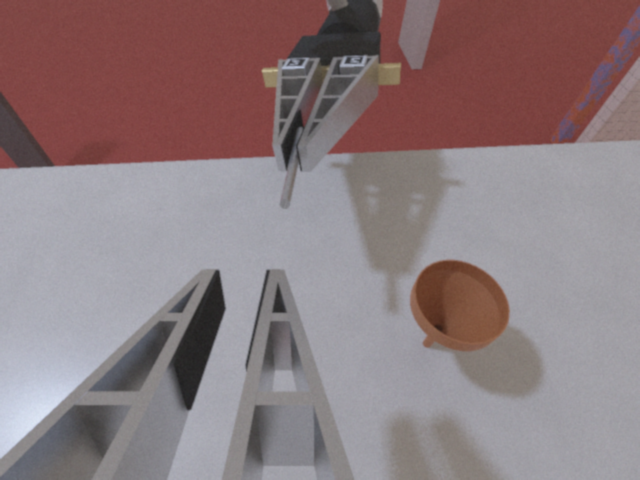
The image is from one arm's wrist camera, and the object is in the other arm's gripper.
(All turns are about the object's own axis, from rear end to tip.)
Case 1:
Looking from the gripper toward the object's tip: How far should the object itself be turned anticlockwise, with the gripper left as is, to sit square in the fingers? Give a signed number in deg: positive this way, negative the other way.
-22

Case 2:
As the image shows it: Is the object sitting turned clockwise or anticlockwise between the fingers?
clockwise

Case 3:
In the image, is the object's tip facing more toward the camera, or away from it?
toward
